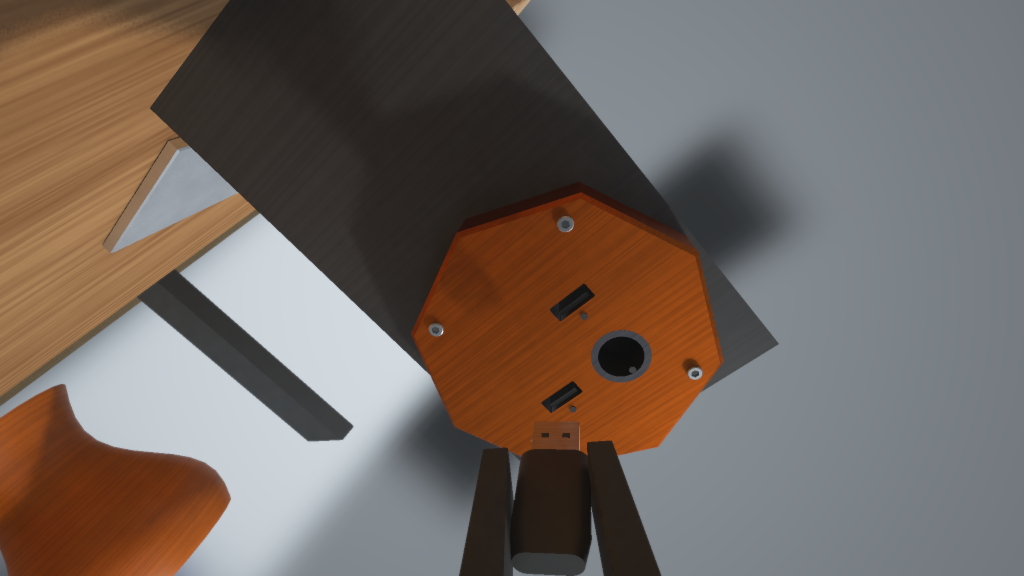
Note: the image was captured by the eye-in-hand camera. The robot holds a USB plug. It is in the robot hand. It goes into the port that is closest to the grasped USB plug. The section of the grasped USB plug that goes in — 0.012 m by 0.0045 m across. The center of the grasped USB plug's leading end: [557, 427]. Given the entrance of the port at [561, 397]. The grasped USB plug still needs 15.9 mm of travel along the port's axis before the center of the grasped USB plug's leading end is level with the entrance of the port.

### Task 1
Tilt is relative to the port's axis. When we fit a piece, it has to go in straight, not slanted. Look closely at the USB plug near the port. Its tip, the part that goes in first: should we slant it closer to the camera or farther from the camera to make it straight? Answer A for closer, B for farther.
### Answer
B
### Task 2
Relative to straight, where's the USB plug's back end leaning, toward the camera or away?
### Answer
It's leaning away from the camera.
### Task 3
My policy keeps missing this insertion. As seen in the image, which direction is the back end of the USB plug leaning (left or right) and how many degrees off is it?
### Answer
Left, 2.2 degrees
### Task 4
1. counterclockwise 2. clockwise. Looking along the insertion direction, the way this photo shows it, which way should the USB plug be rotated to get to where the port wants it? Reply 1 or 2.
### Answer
1
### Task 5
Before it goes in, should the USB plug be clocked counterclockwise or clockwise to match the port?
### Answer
counterclockwise
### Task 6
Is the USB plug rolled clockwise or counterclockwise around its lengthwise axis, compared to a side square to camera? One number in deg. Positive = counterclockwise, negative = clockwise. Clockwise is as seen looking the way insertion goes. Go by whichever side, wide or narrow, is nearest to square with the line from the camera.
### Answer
6.4
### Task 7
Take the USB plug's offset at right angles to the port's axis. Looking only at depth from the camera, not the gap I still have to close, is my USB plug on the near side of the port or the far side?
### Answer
It's on the near side.
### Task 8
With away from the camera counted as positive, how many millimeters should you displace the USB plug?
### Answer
1.3 mm
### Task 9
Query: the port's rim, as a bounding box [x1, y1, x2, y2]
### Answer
[540, 380, 583, 413]
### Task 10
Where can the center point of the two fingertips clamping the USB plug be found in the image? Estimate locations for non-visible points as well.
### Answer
[549, 473]
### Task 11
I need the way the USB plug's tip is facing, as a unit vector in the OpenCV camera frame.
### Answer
[0.12, -0.41, 0.90]
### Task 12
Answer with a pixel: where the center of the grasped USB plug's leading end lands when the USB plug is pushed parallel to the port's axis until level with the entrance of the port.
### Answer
[557, 393]
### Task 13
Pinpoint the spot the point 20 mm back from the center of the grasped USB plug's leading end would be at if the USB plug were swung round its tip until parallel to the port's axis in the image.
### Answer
[556, 482]
